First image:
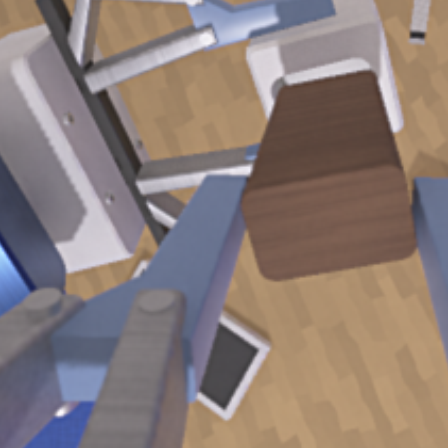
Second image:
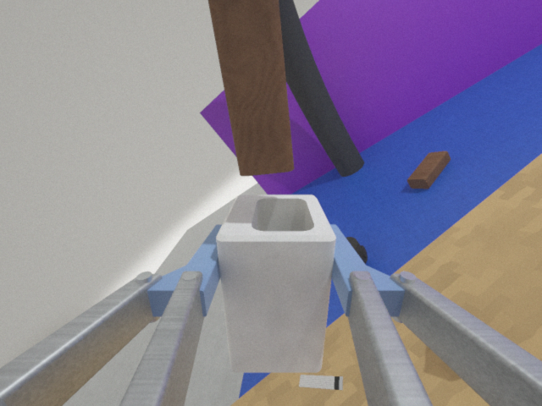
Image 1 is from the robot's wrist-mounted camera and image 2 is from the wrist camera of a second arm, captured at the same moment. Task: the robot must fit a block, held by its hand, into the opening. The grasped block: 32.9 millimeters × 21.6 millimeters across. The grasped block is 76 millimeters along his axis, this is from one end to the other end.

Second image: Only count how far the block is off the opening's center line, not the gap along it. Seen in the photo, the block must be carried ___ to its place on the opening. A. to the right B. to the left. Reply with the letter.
A
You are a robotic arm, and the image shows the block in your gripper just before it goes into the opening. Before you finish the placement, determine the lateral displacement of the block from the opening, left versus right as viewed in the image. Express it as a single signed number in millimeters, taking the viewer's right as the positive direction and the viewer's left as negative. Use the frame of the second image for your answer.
-6 mm
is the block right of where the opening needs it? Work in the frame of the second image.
no
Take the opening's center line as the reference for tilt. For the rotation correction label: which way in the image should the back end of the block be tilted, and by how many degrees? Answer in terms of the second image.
Right, 7°
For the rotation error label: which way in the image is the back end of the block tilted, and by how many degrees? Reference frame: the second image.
Left, 7°
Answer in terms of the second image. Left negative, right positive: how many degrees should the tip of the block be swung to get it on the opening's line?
-7°
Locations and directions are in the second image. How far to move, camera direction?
3 mm toward the camera.
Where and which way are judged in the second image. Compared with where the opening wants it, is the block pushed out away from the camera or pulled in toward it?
Pushed out
